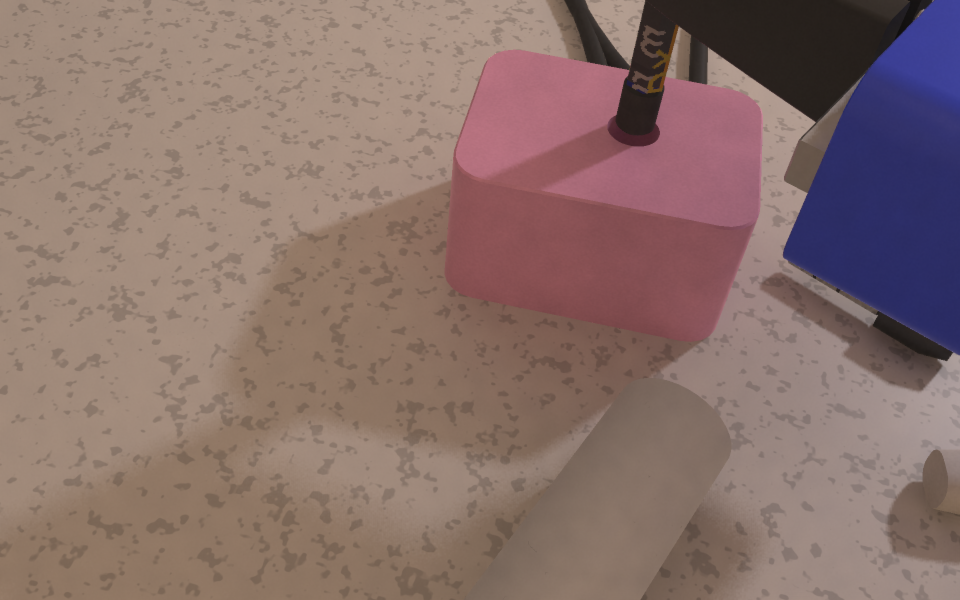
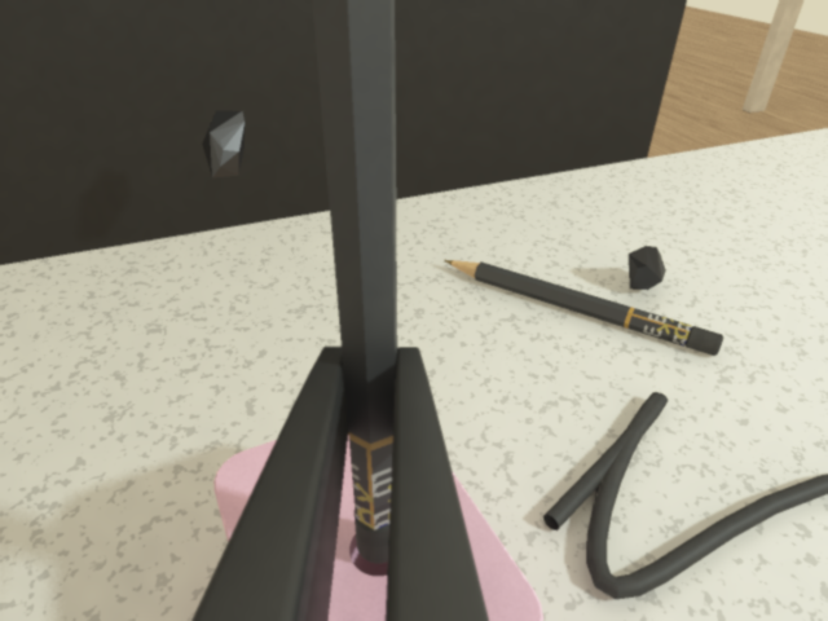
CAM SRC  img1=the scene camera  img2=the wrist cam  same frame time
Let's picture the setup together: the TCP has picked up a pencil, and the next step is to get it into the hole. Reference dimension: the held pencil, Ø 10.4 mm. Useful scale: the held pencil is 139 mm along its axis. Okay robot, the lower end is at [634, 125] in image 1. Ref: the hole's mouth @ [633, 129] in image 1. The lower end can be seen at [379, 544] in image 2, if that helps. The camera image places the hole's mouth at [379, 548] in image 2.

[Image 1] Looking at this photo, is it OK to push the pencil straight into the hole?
Yes. It's lined up and straight, so slide it straight in.
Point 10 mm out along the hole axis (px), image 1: [640, 98]
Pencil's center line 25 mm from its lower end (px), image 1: [654, 44]
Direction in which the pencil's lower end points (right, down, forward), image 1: [-0.08, 0.66, 0.74]
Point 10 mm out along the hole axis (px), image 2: [378, 522]
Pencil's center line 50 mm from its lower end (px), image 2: [372, 388]
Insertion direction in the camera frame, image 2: [-0.01, 0.81, 0.59]
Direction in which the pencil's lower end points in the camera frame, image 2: [-0.01, 0.81, 0.59]
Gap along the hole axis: 1.3 mm
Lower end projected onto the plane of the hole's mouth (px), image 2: [379, 547]
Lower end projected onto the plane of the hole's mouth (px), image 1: [633, 129]
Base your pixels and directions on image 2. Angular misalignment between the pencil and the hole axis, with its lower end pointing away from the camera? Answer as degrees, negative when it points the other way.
0
